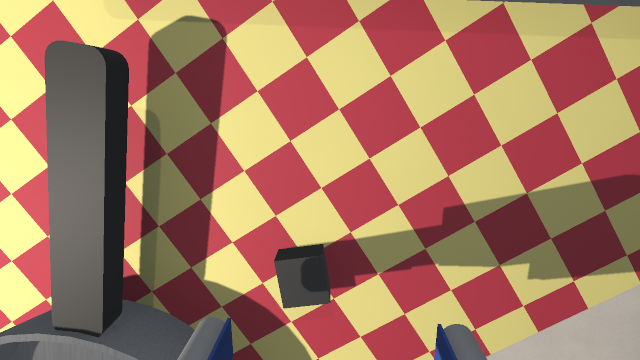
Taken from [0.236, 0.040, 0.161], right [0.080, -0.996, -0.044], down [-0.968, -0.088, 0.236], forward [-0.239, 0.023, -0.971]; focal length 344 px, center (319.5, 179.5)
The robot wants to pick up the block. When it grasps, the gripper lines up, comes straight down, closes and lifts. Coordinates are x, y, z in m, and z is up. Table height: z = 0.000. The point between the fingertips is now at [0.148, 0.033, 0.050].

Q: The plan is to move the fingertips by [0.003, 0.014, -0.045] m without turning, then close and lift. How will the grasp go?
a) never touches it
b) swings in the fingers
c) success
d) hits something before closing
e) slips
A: c
